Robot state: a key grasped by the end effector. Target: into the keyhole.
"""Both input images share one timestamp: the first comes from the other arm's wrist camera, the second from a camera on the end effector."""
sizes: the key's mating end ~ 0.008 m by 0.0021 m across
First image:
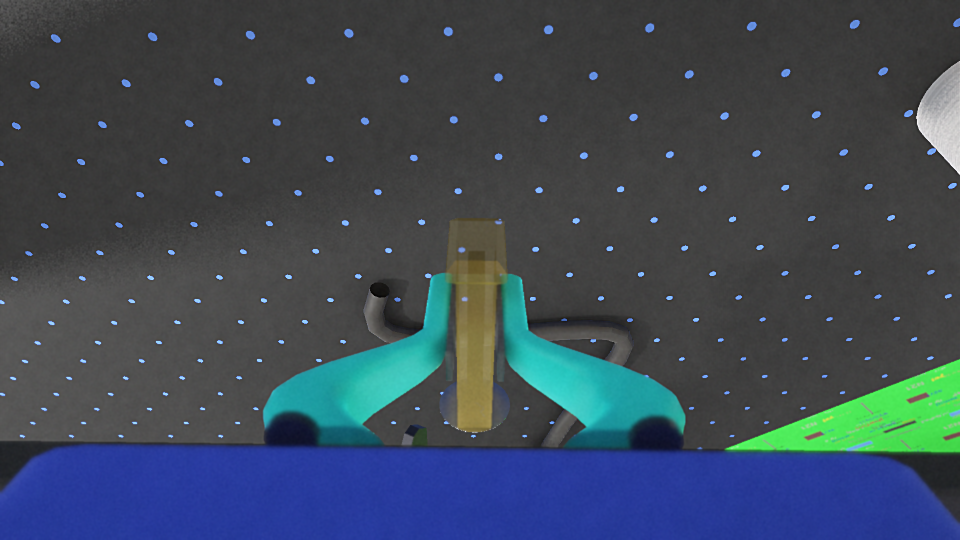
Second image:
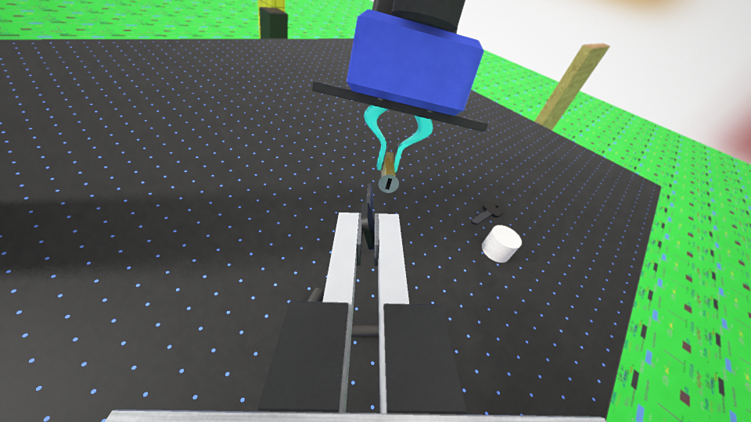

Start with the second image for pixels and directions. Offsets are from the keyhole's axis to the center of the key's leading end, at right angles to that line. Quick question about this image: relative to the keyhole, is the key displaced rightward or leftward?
It's displaced leftward.

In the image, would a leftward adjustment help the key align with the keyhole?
No

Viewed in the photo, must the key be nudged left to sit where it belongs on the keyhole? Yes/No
No

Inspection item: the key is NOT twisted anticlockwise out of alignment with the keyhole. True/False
False

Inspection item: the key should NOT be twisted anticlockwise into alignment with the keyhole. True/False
True

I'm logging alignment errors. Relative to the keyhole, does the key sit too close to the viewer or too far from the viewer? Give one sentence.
It sits too close to the viewer.

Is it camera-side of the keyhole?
Yes.

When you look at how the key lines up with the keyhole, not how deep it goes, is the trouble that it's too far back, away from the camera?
No

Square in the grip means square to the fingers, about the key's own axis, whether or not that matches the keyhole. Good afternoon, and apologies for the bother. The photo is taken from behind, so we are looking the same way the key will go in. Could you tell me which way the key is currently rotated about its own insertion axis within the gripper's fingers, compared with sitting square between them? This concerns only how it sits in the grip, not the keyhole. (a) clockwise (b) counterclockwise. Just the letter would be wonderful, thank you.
b

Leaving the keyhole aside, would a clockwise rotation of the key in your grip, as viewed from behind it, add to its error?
No
